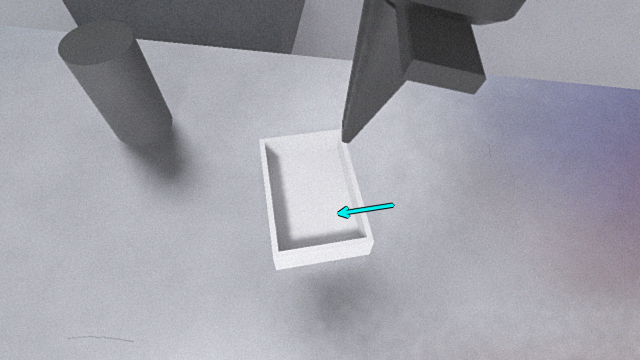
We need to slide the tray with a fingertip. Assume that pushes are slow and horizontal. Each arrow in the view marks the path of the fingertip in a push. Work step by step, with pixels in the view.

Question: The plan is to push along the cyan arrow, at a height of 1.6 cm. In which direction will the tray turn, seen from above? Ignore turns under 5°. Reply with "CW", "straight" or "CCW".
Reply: Center of mass: (311, 196)
Path: (392, 205) to (339, 213)
Looking along the push, its line passes 2.3 cm left of the center of mass.
Pushing on the left turns it clockwise.
Answer: CW
